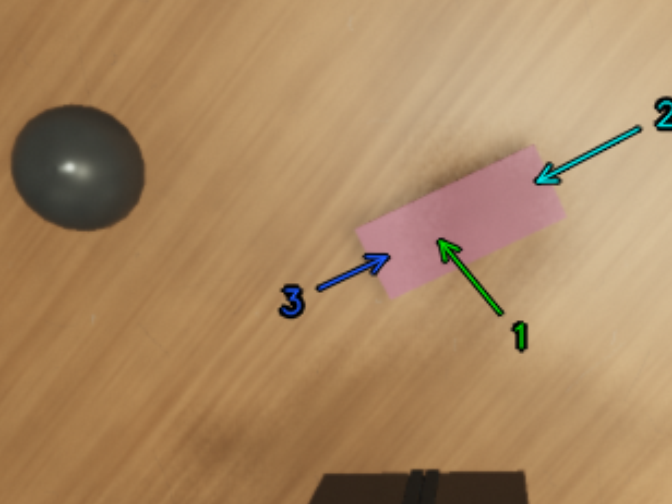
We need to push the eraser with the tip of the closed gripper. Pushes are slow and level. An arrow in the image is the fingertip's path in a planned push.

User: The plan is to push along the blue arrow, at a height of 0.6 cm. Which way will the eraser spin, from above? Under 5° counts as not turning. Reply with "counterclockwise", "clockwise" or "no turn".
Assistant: no turn

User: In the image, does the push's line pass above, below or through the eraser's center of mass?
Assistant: Through it

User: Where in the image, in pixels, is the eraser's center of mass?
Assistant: (461, 221)

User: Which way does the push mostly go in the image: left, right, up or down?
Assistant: right

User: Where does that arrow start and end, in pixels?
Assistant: From (319, 288) to (385, 257)
